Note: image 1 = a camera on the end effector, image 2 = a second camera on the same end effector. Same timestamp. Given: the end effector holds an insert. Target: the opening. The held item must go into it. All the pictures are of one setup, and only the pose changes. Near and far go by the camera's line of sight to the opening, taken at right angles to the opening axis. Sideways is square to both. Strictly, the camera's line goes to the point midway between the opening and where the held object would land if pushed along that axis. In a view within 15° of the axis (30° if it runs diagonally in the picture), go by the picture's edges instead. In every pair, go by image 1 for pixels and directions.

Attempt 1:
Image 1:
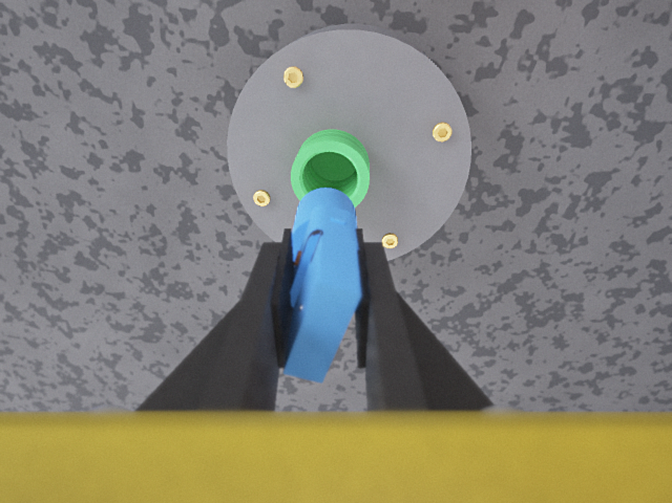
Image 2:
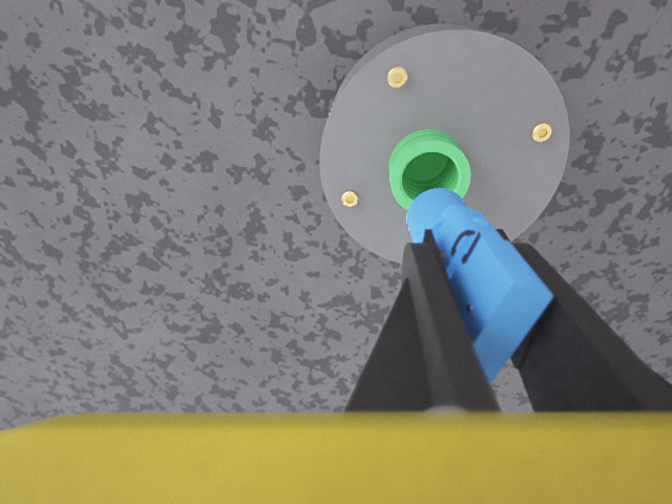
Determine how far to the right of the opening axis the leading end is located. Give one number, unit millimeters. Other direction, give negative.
+1
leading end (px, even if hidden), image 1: (326, 210)
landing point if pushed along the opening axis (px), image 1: (330, 193)

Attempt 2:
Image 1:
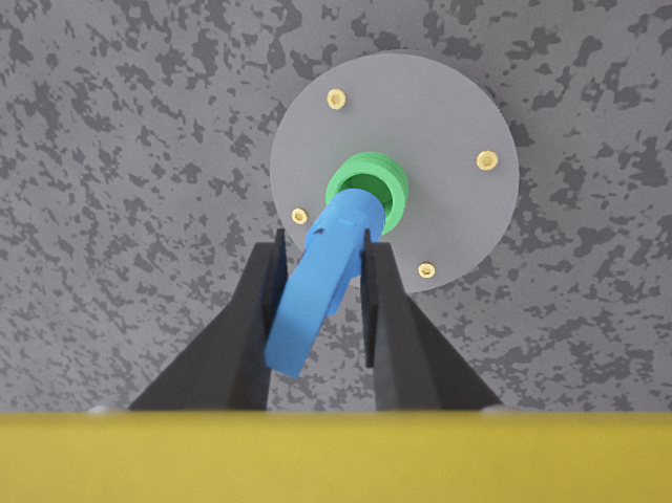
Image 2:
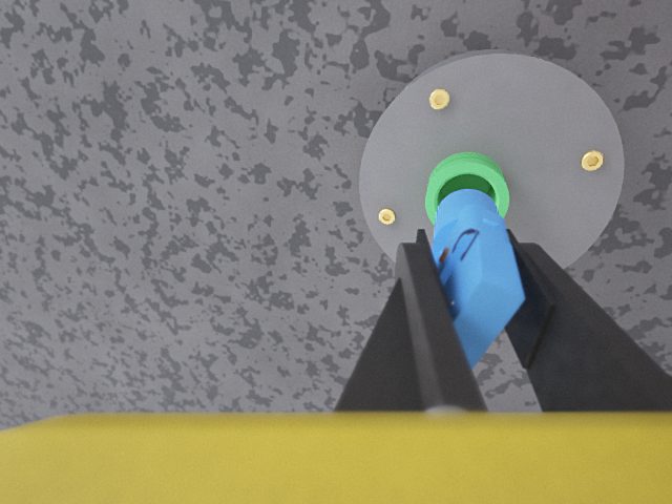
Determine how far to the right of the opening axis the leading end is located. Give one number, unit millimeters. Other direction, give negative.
0
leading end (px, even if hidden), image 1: (358, 212)
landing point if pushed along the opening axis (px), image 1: (363, 202)

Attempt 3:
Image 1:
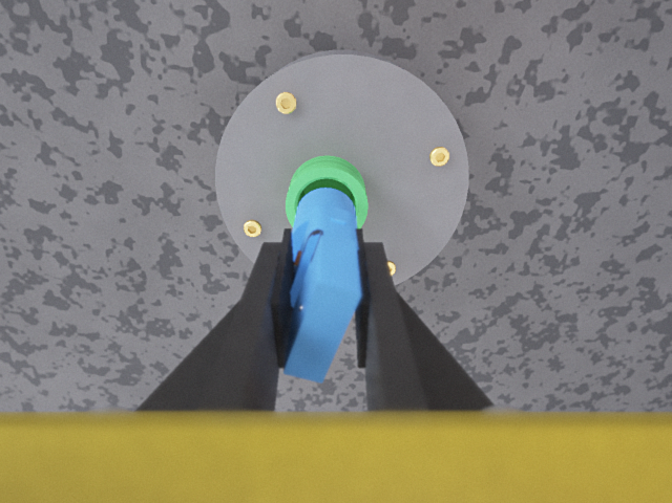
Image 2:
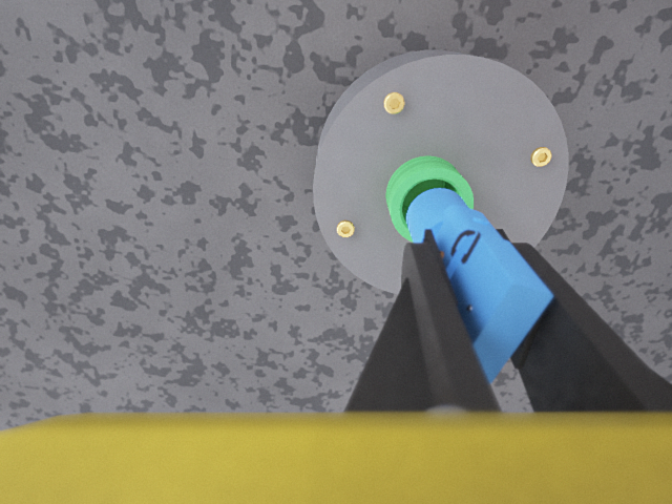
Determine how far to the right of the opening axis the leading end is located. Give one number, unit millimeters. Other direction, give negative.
0
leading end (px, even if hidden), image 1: (326, 210)
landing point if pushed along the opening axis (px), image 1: (326, 207)

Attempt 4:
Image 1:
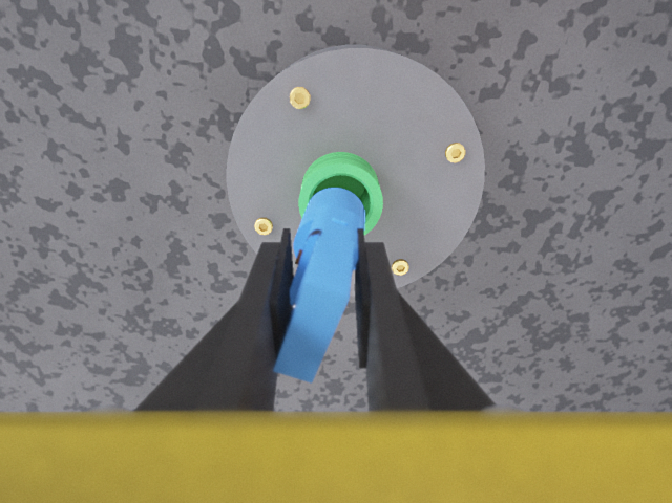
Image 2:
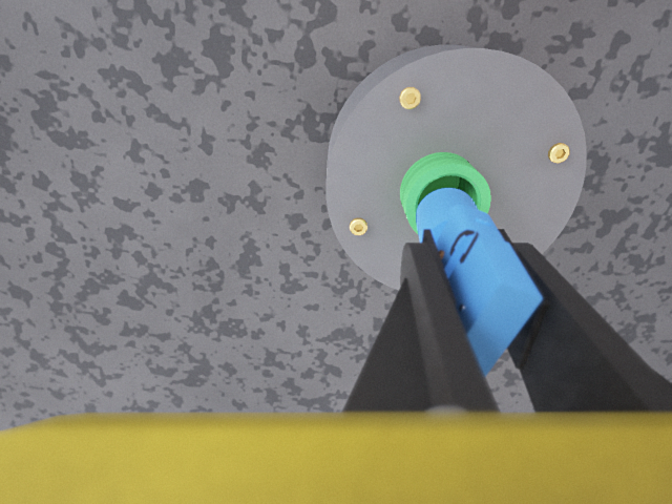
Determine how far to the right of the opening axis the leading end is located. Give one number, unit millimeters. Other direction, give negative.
-1
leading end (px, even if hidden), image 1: (336, 210)
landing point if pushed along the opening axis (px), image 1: (336, 209)
